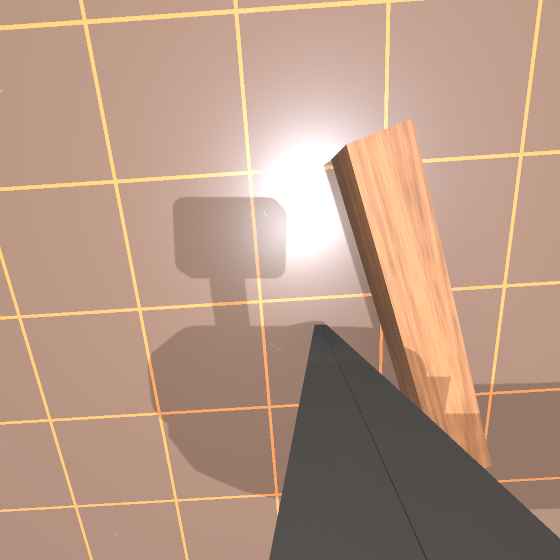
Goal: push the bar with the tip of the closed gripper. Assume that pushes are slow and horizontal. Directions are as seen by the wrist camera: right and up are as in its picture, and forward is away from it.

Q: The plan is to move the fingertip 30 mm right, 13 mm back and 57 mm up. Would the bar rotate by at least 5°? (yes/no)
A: yes

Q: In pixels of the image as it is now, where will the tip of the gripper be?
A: (395, 207)
